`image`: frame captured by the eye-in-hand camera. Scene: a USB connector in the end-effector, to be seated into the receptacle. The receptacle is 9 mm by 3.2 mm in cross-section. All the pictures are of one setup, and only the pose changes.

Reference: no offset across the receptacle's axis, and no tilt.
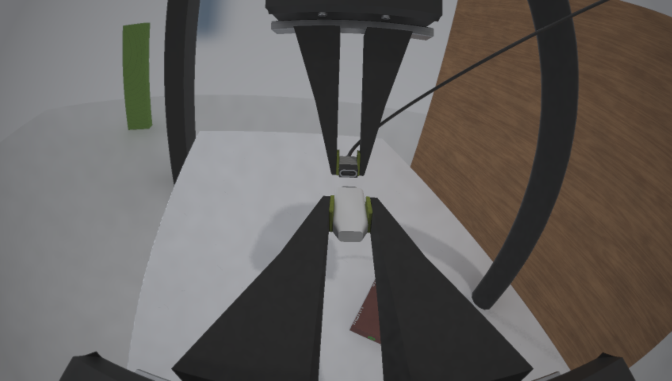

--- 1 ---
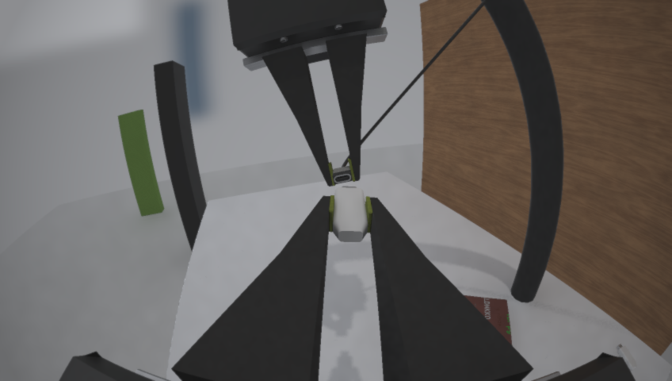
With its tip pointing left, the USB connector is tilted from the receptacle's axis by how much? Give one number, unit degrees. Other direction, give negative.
-1

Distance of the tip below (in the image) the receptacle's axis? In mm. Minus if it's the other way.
1

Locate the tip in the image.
(348, 188)

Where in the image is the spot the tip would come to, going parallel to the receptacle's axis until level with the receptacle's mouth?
(347, 179)

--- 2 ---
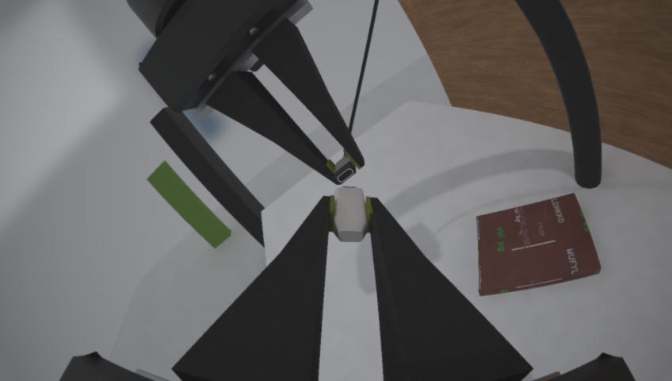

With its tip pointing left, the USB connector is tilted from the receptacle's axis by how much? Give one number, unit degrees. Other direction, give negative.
0

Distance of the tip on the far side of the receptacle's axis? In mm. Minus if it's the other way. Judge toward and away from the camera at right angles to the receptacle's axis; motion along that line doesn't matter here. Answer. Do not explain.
4

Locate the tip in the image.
(348, 188)

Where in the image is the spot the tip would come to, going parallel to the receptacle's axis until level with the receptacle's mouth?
(348, 181)

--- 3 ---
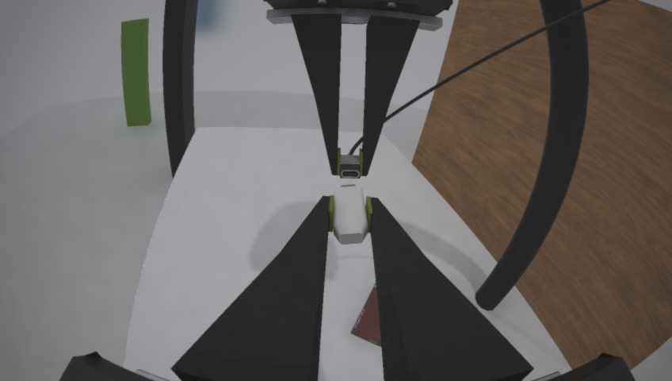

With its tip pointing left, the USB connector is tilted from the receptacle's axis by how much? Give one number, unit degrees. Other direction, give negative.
1

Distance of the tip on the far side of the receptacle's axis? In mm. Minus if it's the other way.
3

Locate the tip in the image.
(348, 186)

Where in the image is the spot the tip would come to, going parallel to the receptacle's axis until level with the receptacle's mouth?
(347, 179)

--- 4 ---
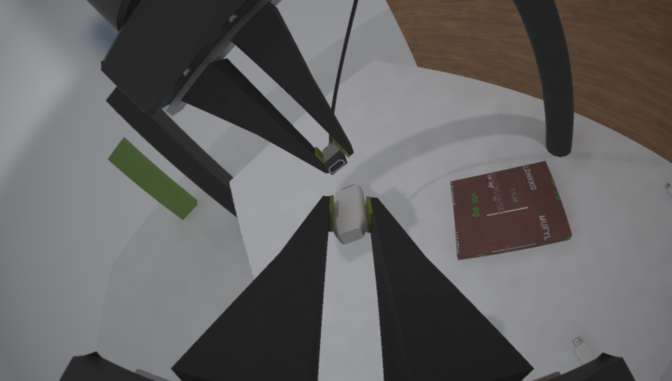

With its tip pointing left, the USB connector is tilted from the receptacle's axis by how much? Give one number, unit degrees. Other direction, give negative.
-6

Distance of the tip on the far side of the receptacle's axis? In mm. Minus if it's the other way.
8

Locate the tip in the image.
(348, 188)

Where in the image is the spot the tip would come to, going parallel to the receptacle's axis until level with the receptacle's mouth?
(345, 176)

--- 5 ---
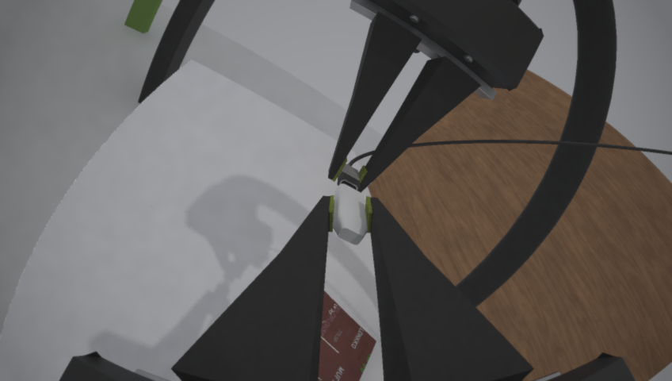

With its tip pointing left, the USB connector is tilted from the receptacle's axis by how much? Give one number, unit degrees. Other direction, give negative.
0

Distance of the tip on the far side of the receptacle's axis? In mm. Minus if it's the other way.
0

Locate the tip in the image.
(348, 188)

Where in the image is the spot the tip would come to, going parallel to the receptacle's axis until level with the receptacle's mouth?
(348, 186)

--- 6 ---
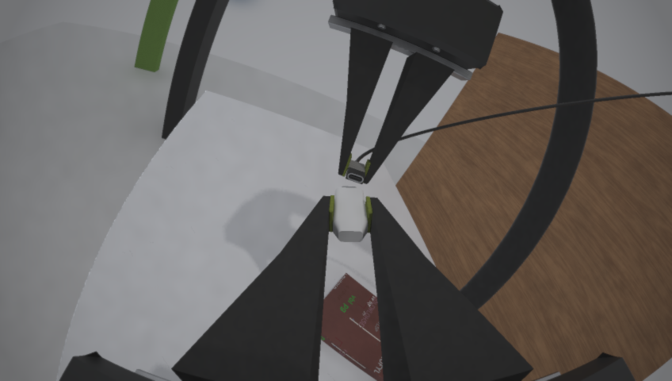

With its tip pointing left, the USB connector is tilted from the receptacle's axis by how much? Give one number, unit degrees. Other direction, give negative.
3

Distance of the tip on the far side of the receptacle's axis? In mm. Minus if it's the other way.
-5

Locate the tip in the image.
(348, 188)

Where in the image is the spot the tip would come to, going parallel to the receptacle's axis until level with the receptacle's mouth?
(350, 170)

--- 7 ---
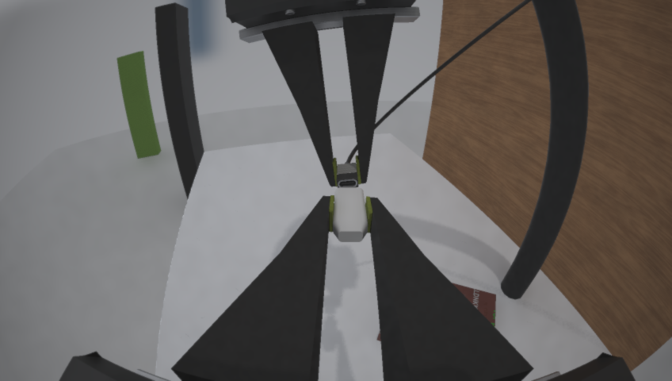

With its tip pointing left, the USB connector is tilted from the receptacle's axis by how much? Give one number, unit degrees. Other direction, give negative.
0

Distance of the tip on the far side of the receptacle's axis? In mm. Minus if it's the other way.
1

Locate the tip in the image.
(348, 188)

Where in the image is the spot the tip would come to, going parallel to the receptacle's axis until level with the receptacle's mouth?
(348, 186)
